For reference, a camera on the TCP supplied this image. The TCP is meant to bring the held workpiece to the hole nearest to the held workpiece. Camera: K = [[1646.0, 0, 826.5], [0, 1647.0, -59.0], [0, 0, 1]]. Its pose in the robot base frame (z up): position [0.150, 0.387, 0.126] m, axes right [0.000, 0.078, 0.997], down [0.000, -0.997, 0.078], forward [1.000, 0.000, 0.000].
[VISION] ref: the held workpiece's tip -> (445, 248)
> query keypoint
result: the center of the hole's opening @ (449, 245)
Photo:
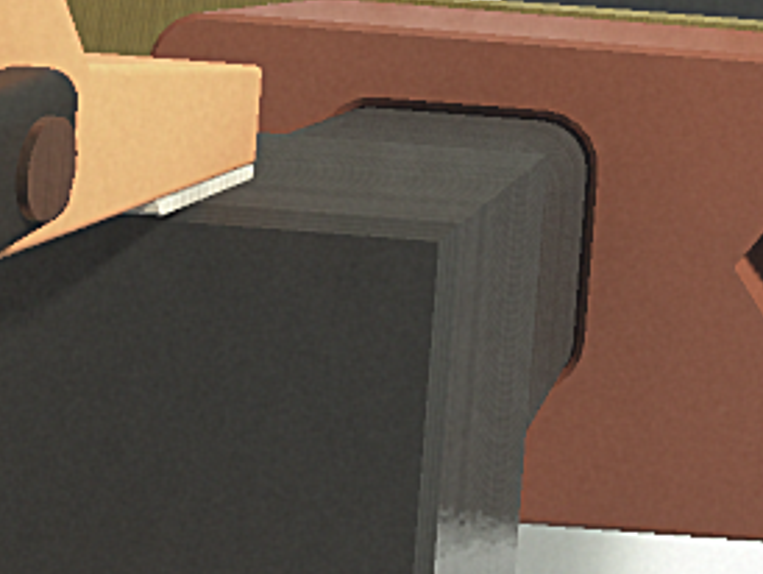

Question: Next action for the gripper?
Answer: It's lined up and straight, so push it straight in.
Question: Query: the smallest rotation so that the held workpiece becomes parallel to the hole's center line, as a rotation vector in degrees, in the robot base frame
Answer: [0, 0, 0]
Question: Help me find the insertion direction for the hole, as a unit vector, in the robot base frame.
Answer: [1.00, 0.00, 0.00]
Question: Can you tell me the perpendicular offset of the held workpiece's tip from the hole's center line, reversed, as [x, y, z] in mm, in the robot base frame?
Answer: [0.0, 0.0, 0.1]
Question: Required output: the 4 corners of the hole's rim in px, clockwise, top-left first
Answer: (326, 100), (594, 121), (573, 389), (305, 368)
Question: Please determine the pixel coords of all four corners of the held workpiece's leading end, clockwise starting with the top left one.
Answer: (321, 103), (590, 124), (569, 392), (300, 372)
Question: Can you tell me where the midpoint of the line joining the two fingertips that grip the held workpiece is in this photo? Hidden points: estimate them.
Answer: (129, 530)
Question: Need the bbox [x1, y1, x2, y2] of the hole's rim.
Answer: [305, 100, 594, 389]
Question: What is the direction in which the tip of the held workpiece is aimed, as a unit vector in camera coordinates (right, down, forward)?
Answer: [-0.01, 0.00, 1.00]
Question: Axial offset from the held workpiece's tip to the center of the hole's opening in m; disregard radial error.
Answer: 0.0022 m
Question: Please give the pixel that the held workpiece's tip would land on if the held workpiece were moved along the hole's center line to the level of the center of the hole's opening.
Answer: (449, 245)
